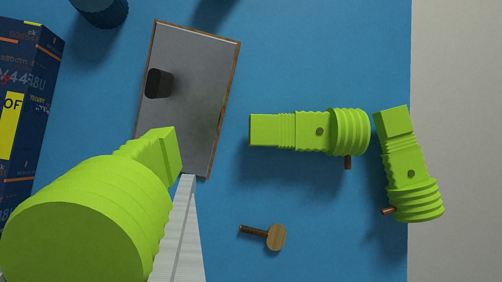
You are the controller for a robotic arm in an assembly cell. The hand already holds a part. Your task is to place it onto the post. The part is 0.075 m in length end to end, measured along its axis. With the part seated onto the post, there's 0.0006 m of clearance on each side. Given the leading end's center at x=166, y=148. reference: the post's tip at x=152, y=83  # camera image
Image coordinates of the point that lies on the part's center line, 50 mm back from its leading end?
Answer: x=122, y=205
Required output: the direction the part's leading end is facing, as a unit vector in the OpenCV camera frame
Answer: [-0.03, -0.29, 0.96]
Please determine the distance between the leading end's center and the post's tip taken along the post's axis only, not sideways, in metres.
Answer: 0.026 m
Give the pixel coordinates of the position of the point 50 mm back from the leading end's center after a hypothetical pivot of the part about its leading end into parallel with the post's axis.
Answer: x=125, y=184
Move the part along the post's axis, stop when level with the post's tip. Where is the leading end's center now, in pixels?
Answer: x=178, y=139
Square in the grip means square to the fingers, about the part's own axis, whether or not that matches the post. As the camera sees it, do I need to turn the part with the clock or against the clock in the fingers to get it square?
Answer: with
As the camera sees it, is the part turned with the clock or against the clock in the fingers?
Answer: against
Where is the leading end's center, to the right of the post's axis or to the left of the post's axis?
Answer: Right
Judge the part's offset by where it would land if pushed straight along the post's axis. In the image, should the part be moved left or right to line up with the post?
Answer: Left
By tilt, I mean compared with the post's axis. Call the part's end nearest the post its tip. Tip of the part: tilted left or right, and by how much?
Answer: Right by 2°
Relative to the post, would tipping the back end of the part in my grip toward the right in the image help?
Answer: Yes
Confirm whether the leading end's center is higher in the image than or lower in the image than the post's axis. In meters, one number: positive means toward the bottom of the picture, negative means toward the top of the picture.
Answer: 0.030
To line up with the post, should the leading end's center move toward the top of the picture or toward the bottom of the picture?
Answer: Up
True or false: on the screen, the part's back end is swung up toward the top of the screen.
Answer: False
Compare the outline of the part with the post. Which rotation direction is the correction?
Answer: Clockwise
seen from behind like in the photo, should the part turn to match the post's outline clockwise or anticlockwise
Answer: clockwise
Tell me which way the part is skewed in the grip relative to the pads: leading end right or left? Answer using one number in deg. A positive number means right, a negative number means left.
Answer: 1
